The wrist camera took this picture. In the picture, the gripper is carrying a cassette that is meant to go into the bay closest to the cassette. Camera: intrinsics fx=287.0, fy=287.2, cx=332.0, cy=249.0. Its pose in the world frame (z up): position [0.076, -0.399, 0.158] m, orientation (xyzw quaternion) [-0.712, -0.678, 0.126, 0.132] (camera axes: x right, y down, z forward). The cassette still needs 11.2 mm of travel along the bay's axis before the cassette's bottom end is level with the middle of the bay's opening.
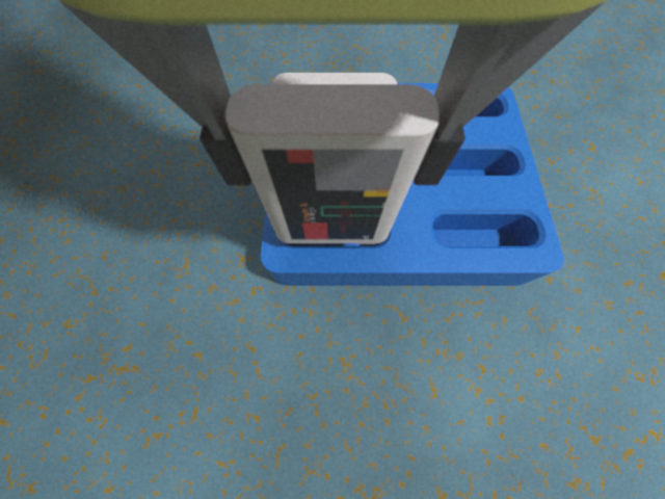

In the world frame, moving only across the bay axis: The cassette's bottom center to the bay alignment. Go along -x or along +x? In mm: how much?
4.8 mm -x
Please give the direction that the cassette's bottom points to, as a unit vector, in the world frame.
[0.00, 0.00, -1.00]
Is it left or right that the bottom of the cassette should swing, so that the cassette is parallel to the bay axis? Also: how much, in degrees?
0.1° right
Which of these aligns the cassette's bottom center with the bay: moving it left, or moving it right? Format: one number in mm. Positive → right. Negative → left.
0.7
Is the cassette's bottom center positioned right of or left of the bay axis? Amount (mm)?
0.7 mm left
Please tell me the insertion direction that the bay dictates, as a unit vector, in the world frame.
[0.00, 0.00, -1.00]
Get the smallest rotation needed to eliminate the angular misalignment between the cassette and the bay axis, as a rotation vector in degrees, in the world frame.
[0, 0, 0]
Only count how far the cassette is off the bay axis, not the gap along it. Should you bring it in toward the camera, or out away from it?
Out away from it
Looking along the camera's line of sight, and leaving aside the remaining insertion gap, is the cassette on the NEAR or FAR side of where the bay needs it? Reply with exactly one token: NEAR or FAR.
NEAR
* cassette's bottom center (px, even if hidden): (332, 227)
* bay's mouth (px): (333, 228)
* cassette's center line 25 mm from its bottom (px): (332, 199)
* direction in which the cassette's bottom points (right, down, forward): [0.00, 0.36, 0.93]
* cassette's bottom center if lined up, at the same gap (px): (333, 218)
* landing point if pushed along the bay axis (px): (332, 237)
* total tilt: 0.1°
